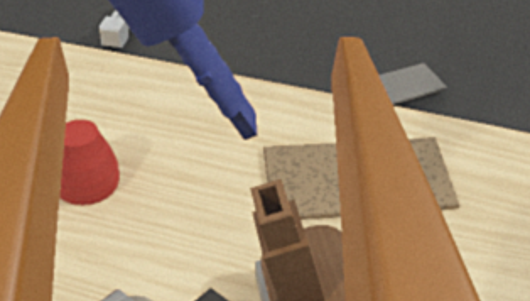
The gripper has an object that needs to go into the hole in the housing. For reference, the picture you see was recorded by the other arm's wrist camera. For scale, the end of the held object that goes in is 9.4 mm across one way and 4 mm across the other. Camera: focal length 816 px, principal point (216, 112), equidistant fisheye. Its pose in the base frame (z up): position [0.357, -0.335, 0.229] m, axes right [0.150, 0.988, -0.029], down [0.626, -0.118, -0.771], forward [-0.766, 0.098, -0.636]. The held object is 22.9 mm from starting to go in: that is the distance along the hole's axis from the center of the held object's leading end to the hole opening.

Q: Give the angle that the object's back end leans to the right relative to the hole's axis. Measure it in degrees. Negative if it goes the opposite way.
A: -13.2

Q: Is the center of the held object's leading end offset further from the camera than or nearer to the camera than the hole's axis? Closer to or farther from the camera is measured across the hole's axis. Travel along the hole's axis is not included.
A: further

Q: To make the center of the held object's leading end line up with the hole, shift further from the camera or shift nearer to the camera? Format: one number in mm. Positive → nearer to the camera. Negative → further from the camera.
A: +7

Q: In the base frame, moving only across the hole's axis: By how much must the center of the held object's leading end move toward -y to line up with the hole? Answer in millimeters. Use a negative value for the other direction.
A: +1

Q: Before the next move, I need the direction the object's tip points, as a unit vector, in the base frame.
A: [0.00, 0.45, -0.89]

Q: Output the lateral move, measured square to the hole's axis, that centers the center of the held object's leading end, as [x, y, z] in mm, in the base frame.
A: [6.6, -0.9, -0.2]

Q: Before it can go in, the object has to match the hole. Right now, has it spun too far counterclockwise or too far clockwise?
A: clockwise

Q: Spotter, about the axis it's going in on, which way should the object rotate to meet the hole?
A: Counterclockwise

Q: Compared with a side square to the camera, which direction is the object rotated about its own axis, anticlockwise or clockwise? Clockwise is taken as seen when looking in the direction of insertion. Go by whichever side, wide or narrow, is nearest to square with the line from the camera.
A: clockwise

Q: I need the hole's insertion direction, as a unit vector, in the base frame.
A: [0.00, 0.23, -0.97]
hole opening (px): (270, 200)
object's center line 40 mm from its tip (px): (176, 22)
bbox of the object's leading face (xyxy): [243, 112, 257, 140]
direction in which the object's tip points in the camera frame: [0.47, 0.64, 0.61]
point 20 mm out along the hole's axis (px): (254, 151)
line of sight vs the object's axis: 50.1°
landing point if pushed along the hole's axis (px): (268, 183)
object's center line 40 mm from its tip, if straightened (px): (211, 7)
